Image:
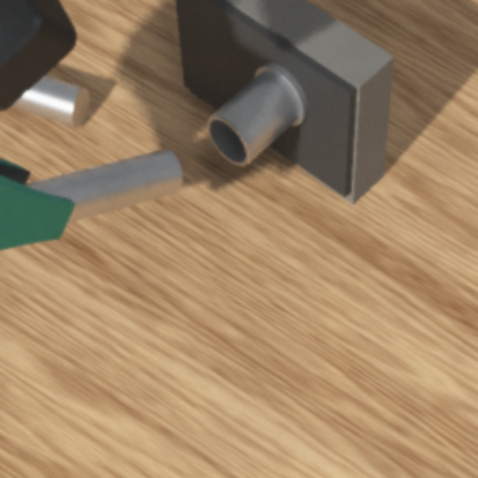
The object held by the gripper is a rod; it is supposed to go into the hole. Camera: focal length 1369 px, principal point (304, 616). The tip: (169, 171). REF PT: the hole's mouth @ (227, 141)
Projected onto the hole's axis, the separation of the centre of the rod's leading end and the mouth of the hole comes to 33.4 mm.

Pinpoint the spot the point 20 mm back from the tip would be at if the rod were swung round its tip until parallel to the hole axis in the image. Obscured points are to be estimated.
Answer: (137, 199)
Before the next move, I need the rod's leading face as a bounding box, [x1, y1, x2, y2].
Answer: [157, 148, 182, 193]
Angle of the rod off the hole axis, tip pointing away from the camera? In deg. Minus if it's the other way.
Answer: 9
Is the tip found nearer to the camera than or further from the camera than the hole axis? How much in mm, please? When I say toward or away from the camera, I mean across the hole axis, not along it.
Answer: Nearer, 4.5 mm
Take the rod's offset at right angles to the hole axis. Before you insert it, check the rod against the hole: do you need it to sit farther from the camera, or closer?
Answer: Farther
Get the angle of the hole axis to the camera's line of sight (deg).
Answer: 62°
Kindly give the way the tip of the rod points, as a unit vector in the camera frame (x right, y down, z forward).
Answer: [0.77, -0.38, 0.51]
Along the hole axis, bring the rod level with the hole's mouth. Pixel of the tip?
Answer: (221, 126)
